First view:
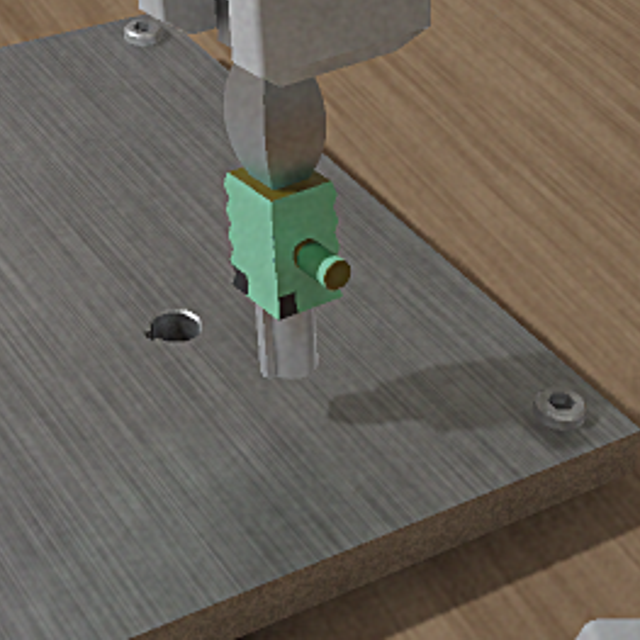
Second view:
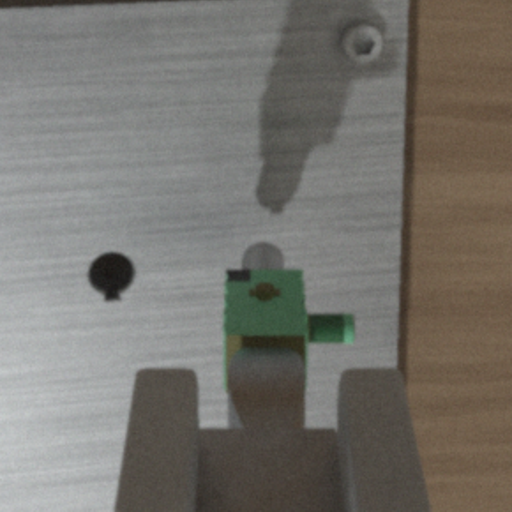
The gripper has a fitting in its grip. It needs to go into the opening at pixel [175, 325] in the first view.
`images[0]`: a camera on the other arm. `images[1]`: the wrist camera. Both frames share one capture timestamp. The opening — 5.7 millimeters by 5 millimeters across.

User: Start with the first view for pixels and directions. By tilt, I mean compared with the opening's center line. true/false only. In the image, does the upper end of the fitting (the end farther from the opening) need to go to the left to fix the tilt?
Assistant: false
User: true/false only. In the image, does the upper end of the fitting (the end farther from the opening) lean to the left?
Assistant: true
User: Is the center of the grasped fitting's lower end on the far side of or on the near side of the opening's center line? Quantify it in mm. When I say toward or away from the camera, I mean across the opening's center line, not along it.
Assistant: near side, 12.2 mm
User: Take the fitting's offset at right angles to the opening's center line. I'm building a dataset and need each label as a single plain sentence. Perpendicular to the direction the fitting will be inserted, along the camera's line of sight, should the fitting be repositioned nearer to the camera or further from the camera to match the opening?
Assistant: It should be repositioned further from the camera.
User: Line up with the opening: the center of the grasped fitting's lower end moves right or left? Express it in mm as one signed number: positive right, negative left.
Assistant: -11.7
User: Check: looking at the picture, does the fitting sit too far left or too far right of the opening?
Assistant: Too far right
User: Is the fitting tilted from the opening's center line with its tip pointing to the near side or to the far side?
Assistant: near side
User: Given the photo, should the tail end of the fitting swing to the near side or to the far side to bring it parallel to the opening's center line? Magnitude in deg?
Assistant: near side, 6.4°
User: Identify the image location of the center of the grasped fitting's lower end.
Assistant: (292, 365)
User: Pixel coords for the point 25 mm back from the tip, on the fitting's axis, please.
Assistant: (275, 124)
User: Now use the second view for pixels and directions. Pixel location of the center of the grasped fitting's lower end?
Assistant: (263, 260)
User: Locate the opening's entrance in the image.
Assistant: (111, 273)
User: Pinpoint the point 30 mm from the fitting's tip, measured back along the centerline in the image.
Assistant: (267, 434)
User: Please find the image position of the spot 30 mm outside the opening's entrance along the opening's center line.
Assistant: (128, 429)
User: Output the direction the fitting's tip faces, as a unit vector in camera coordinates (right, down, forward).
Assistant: [0.00, -0.29, 0.96]
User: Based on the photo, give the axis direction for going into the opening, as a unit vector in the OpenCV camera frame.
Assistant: [-0.16, -0.24, 0.96]
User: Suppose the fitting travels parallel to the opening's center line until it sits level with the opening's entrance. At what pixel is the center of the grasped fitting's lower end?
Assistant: (254, 238)
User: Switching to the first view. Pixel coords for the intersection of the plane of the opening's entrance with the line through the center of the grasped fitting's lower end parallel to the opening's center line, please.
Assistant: (288, 412)
